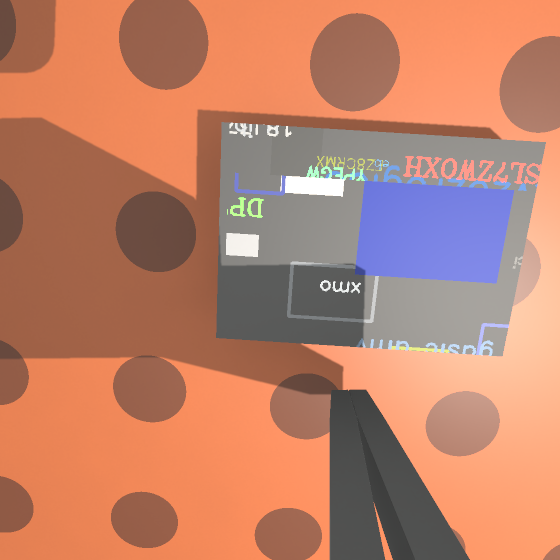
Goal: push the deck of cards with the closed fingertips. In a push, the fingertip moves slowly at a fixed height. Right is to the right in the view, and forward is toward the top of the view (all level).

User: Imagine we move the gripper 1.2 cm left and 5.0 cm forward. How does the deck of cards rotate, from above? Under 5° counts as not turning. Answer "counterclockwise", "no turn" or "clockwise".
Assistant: clockwise
